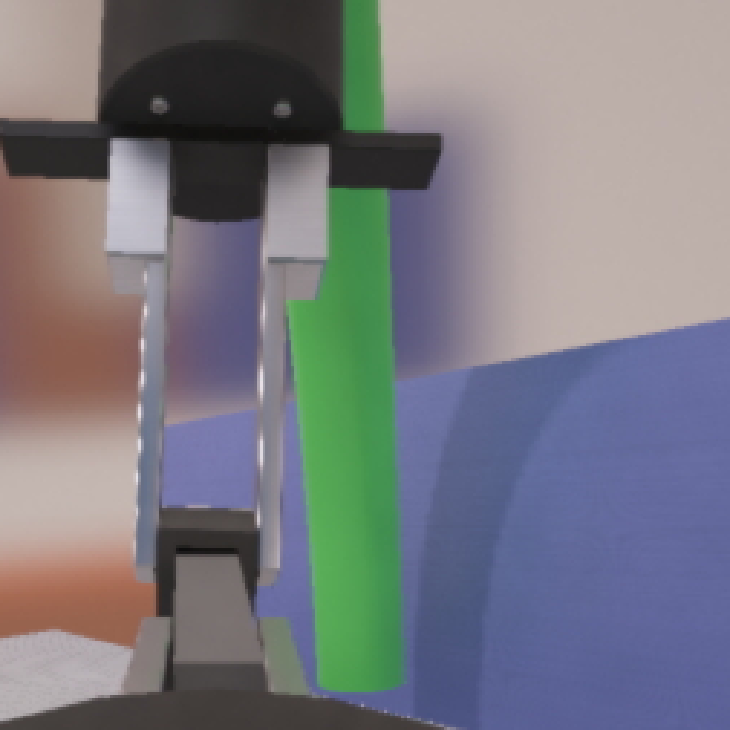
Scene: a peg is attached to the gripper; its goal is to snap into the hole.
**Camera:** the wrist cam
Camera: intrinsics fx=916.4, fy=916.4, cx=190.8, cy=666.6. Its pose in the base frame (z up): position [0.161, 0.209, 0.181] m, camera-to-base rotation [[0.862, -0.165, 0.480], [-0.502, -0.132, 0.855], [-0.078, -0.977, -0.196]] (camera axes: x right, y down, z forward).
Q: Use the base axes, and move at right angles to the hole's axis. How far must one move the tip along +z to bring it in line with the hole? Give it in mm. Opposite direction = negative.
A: 0.2

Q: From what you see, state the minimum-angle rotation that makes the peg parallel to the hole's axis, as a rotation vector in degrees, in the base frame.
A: [-2, 1, -1]

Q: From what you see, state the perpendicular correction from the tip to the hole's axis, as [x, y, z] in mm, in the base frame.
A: [0.0, 0.0, 0.2]

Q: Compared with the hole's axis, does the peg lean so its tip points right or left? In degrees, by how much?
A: Left, 1.1°

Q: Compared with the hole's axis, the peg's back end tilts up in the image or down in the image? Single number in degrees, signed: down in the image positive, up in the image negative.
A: 1.9

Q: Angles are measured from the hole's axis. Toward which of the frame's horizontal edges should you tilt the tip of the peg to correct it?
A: Toward the bottom edge

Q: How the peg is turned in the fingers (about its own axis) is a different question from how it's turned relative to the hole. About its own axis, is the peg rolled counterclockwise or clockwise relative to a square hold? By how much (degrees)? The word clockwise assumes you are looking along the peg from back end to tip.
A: Clockwise, 0.1°

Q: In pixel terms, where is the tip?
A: x=206, y=585

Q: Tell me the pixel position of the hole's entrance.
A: x=206, y=579

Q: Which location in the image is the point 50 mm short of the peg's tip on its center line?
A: x=213, y=651

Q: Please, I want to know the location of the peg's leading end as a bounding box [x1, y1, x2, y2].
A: [176, 555, 237, 614]

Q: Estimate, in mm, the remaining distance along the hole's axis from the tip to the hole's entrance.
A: Hard to tell when looking along the axis: roughly 0 to 13 mm. A side view would help.

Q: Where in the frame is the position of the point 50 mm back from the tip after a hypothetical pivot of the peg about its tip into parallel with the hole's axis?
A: x=208, y=643

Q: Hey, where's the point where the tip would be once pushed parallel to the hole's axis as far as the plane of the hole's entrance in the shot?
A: x=206, y=579

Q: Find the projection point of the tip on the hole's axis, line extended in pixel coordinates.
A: x=206, y=584
